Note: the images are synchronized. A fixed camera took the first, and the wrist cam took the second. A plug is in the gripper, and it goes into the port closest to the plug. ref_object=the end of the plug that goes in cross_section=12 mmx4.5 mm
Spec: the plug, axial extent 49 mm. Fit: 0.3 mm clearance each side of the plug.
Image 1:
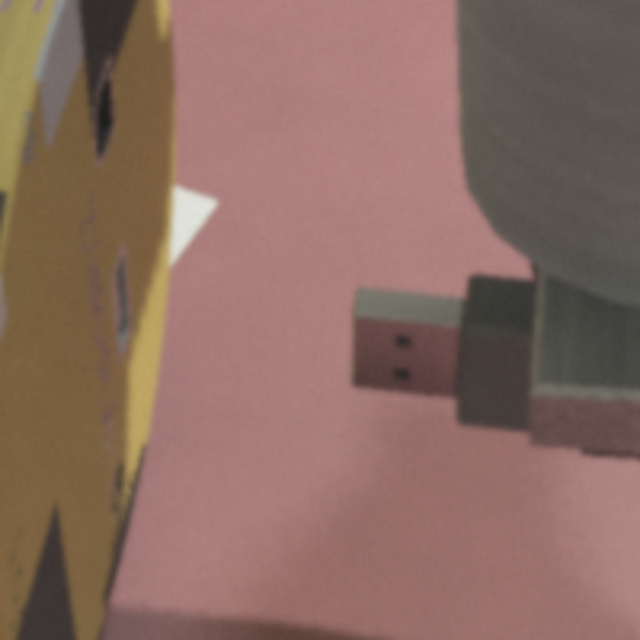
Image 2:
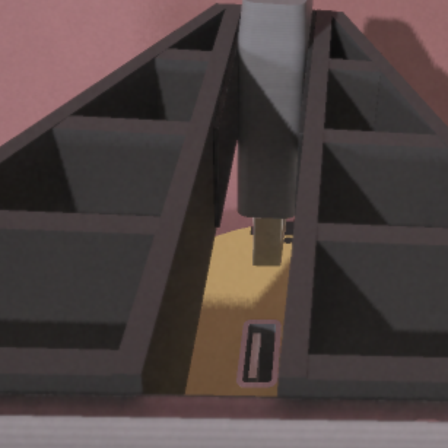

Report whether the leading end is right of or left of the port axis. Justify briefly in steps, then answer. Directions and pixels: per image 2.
Leading end at (270, 240), port at (259, 352)
Gap along the axis ≈ 26.9 mm
Pushed straight in, it lands at (266, 352)
Its miss has a component of 6.5 px right
Scale that way ≈ 5.64 px/mm
Offset = 6.5 / 5.64 = 1.2 mm
So: Right
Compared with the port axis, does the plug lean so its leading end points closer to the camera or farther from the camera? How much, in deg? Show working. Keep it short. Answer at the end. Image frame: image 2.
Leading end at (270, 240)
30 mm back along its center line: (275, 89)
If it were straight, that would be at (275, 89)
The difference has a component of 0.1 px farther from the camera
At about 3.74 px/mm, that's 0.1 / 3.74 = 0.0 mm
Its rear end leans asin(0.0 / 30) = 0° that way
So: 0 degrees
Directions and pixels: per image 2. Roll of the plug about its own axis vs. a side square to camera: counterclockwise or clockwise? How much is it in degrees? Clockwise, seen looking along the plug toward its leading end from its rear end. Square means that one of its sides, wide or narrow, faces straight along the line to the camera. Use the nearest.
Clockwise, 4 degrees
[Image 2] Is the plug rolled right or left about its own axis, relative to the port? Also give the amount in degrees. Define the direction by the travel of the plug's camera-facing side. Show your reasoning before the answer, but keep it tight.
Across its leading end, its midline runs from (256, 239) to (283, 240)
Matched to the port, that would run from (256, 240) to (283, 240)
So it's rolled about 2° left
So: Left, 2 degrees
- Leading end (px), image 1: (353, 337)
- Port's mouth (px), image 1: (121, 304)
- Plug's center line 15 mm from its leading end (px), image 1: (488, 352)
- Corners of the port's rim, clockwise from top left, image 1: (122, 250), (129, 324), (120, 357), (113, 282)
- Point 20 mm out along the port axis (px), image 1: (294, 323)
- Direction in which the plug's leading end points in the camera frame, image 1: [-0.98, -0.09, 0.17]
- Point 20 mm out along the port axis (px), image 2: (262, 270)
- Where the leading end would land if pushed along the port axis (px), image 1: (119, 310)
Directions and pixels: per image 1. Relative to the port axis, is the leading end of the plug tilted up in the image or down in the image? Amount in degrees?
0 degrees
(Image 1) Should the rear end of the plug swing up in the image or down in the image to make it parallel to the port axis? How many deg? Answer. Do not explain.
0 degrees
